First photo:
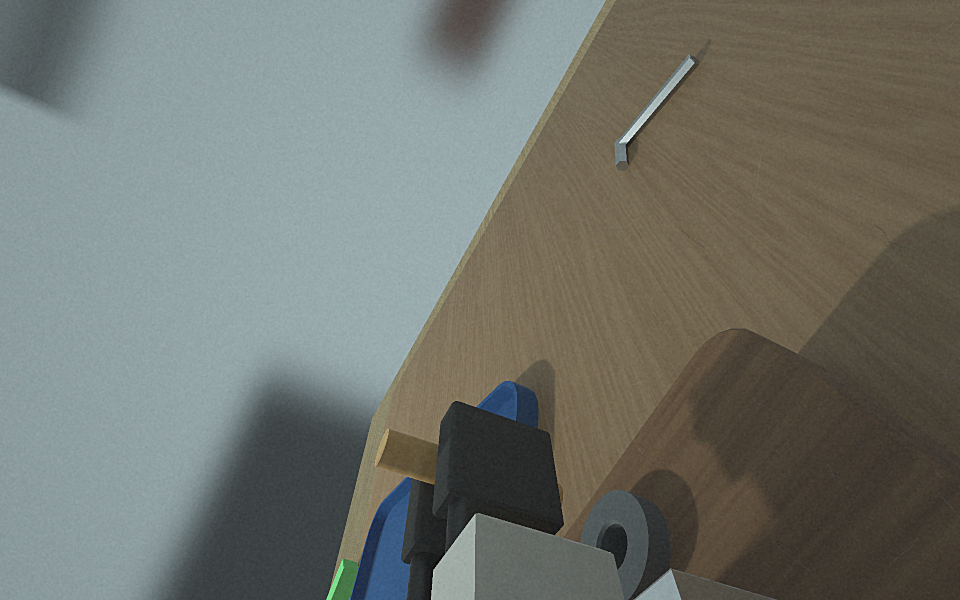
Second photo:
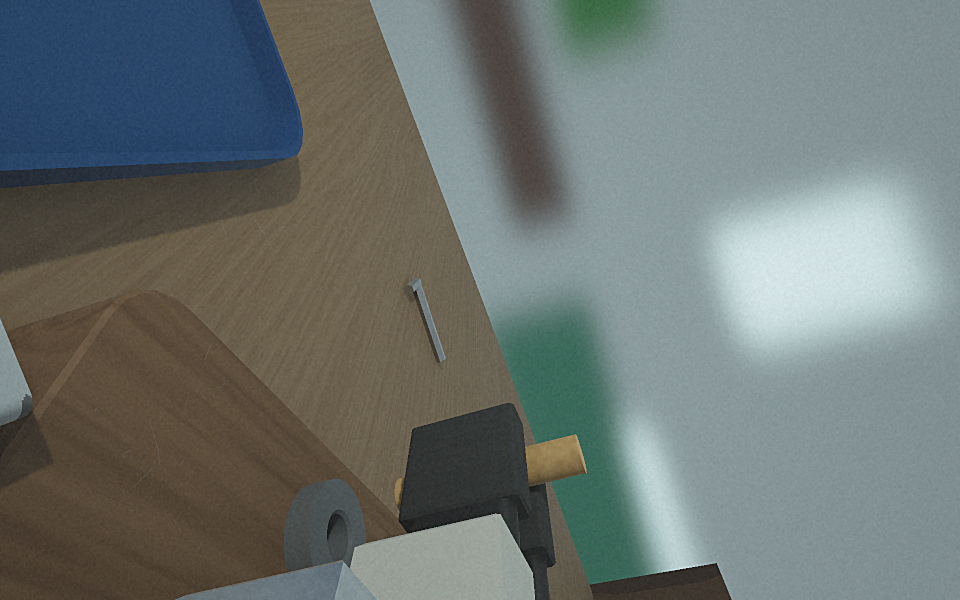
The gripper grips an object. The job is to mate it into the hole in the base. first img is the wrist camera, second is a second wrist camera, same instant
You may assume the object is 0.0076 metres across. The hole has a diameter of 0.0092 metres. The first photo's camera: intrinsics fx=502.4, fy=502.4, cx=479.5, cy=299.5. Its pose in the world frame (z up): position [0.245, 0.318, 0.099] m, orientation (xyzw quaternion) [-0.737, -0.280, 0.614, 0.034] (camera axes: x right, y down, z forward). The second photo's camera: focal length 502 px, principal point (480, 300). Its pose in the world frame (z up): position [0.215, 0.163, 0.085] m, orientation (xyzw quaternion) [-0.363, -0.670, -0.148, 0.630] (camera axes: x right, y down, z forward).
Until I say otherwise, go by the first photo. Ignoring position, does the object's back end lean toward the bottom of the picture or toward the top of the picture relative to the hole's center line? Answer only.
down
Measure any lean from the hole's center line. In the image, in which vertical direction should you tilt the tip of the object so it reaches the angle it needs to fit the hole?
Down
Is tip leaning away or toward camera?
toward
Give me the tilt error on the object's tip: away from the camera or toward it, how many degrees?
Toward the camera, 2°
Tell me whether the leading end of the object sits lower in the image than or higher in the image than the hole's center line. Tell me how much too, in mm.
higher, 4.8 mm
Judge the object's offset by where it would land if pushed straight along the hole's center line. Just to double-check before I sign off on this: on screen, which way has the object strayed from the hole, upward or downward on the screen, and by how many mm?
Upward, 4.8 mm
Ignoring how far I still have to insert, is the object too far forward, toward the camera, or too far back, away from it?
It's too far back.
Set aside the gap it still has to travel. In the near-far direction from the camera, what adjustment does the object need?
Move it nearer the camera.
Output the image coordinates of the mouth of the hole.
(611, 545)
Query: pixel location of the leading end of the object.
(553, 501)
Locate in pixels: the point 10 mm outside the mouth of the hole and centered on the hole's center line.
(570, 532)
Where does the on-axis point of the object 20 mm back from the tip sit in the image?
(468, 474)
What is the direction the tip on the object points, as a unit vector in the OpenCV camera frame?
[0.91, 0.36, 0.22]
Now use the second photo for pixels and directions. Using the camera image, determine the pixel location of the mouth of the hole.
(340, 536)
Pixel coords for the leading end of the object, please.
(402, 496)
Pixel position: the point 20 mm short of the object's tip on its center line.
(491, 475)
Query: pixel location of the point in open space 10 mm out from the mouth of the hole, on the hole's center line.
(385, 527)
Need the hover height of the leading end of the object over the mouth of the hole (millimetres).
13.0 mm
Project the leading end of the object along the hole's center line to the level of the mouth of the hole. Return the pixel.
(347, 508)
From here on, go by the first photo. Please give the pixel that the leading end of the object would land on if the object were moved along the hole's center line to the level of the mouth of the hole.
(604, 518)
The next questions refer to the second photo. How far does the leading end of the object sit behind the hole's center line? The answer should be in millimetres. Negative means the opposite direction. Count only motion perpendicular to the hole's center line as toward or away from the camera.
+3.9
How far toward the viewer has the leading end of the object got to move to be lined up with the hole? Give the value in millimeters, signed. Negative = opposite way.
+3.9
